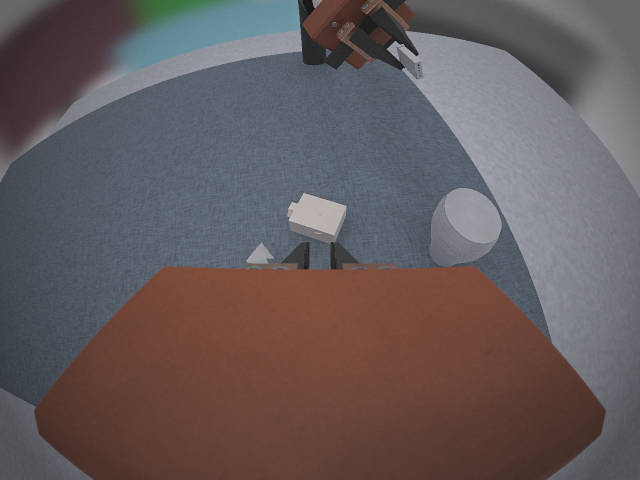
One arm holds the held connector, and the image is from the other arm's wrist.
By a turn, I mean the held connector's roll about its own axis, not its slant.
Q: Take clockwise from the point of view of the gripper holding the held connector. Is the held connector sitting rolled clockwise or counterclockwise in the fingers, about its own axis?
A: counterclockwise

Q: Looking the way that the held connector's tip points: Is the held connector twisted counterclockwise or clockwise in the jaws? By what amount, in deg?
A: counterclockwise, 30 deg

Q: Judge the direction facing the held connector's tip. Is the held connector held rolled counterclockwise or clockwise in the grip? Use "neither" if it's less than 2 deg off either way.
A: clockwise
